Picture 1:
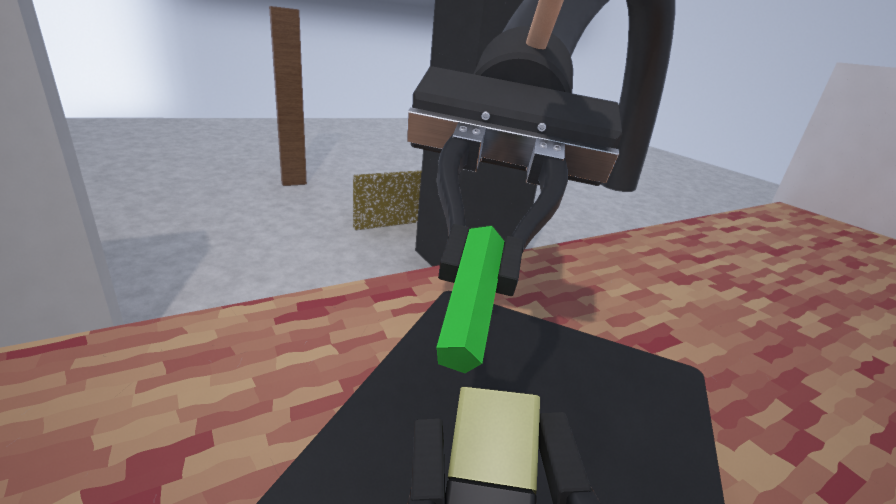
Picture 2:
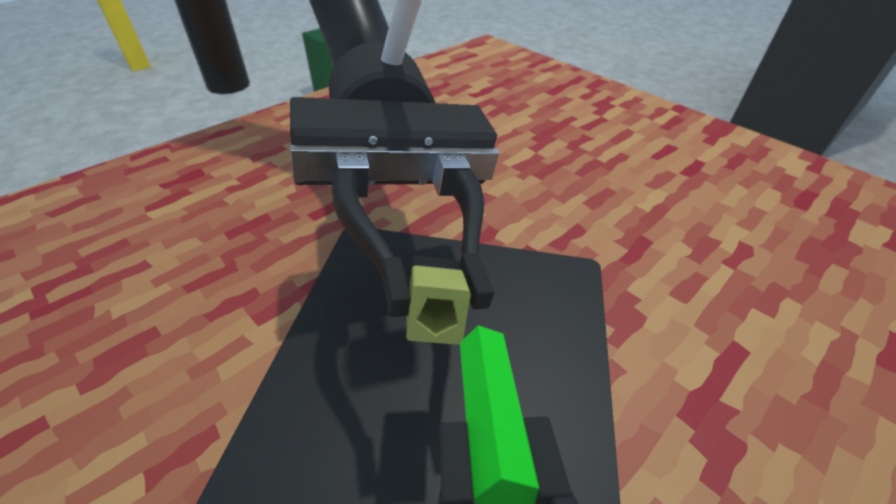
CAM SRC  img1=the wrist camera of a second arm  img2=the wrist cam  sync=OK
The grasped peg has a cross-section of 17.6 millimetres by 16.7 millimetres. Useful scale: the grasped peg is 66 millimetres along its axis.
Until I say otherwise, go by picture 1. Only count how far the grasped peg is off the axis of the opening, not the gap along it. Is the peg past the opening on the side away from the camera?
Yes
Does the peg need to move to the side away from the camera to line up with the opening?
No
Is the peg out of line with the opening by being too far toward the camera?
No
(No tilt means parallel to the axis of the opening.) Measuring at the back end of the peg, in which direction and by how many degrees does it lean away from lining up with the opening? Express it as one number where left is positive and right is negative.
-3°
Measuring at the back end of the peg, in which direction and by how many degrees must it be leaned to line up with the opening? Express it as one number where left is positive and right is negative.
+3°
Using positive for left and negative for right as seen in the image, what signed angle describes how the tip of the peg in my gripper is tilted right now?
3°
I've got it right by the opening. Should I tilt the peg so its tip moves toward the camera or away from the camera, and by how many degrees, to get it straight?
Tip away from the camera, 9°
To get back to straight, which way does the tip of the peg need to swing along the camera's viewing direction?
Away from the camera
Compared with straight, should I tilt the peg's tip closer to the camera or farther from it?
Farther from the camera.
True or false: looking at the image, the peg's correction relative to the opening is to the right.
True
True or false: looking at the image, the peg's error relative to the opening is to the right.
False
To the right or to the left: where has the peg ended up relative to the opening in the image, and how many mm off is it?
To the left, 17 mm
